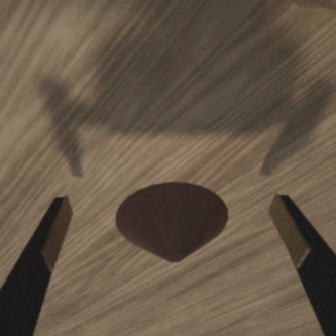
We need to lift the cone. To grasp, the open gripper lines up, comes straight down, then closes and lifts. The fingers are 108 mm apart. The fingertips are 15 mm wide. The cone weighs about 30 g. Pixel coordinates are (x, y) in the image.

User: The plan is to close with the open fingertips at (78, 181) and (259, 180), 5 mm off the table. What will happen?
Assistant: The fingers miss it, and close on air.
